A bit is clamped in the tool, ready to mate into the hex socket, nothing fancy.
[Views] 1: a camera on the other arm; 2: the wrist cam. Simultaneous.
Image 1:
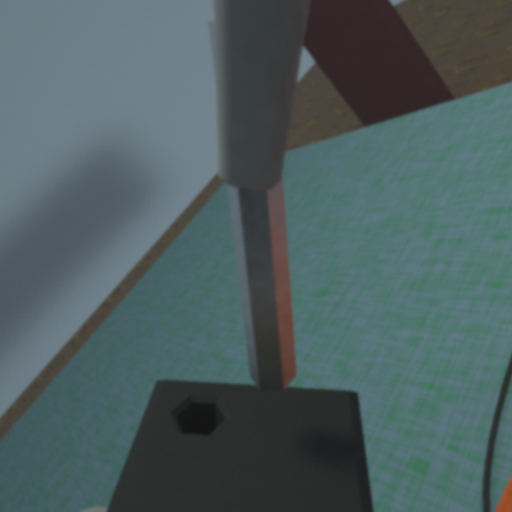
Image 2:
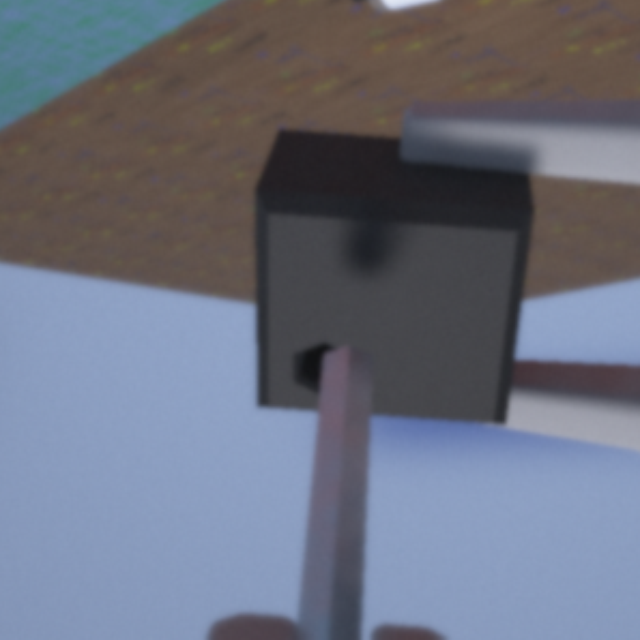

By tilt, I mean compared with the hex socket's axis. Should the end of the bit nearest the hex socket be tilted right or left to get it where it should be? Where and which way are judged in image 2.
right
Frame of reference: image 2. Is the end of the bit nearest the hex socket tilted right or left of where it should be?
left
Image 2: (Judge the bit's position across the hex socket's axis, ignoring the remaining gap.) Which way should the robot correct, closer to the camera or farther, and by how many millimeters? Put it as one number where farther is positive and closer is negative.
+9.4 mm
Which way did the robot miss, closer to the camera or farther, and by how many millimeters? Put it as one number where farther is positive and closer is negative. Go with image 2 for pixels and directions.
-9.4 mm
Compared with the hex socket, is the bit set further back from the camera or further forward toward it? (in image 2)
Further forward
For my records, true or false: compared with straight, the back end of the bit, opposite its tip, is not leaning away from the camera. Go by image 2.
False
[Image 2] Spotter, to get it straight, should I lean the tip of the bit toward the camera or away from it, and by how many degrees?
Away from the camera, 7°
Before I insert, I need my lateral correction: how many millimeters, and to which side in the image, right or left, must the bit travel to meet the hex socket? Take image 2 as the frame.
2.4 mm, left
